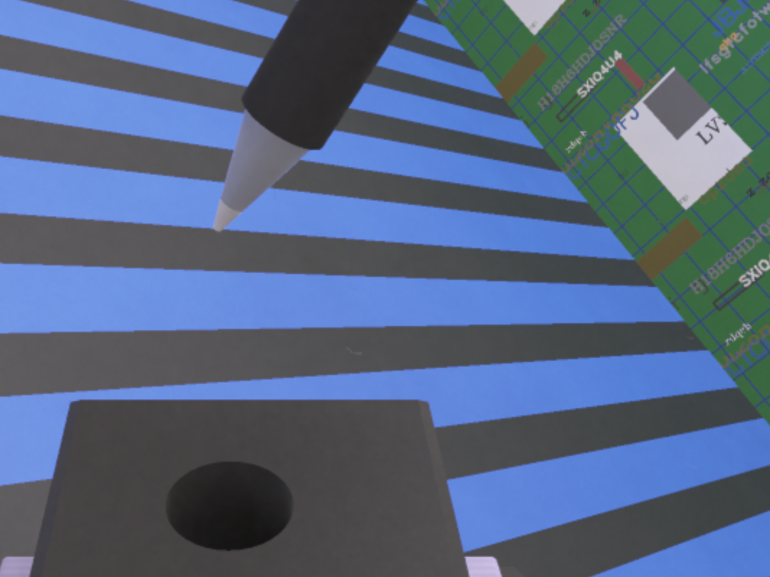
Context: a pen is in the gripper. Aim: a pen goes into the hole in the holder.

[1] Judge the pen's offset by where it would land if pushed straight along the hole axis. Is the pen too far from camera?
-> Yes
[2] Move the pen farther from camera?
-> No
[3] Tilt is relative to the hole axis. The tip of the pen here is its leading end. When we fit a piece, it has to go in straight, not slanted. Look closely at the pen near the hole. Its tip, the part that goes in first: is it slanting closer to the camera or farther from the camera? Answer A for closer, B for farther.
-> B
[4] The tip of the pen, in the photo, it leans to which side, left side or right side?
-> left
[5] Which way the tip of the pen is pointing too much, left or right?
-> It points too much to the left.
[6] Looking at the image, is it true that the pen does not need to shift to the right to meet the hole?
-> No
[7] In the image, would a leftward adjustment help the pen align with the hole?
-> No
